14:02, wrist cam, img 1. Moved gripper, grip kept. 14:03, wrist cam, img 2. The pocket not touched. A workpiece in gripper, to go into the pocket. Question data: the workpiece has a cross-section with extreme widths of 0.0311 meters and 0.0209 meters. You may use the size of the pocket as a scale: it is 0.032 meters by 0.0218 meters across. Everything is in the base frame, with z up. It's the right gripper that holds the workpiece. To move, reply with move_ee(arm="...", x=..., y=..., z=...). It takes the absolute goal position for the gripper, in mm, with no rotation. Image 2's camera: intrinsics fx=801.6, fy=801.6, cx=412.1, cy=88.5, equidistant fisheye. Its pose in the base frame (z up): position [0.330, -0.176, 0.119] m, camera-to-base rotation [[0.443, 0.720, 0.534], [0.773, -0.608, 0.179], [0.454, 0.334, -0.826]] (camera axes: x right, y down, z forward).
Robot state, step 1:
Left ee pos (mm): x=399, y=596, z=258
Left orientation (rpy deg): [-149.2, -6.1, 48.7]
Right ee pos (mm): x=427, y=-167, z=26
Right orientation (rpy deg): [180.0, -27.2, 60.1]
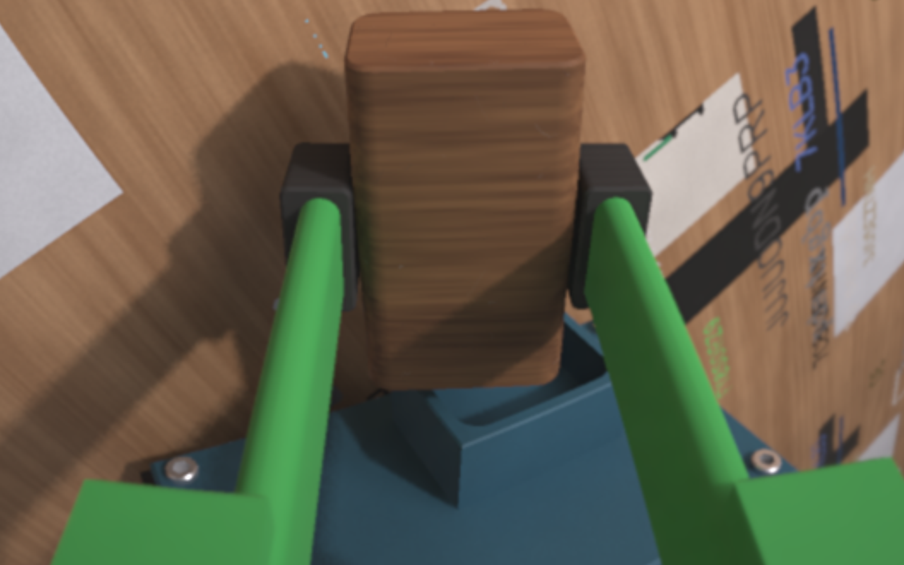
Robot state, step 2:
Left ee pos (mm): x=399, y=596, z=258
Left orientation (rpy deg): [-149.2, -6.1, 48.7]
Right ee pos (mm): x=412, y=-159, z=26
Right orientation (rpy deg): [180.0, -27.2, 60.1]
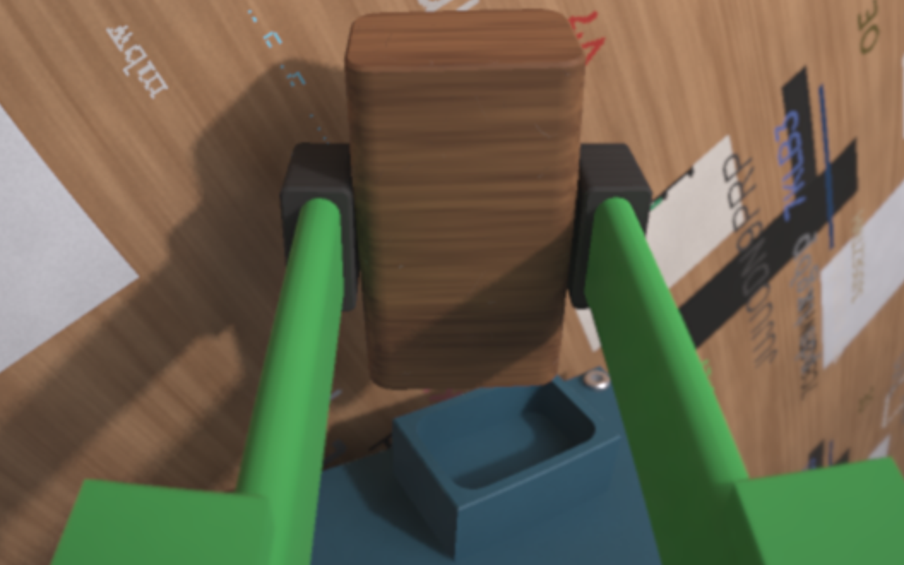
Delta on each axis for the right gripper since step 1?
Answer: x=-15, y=8, z=0
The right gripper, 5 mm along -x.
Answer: move_ee(arm="right", x=407, y=-159, z=26)
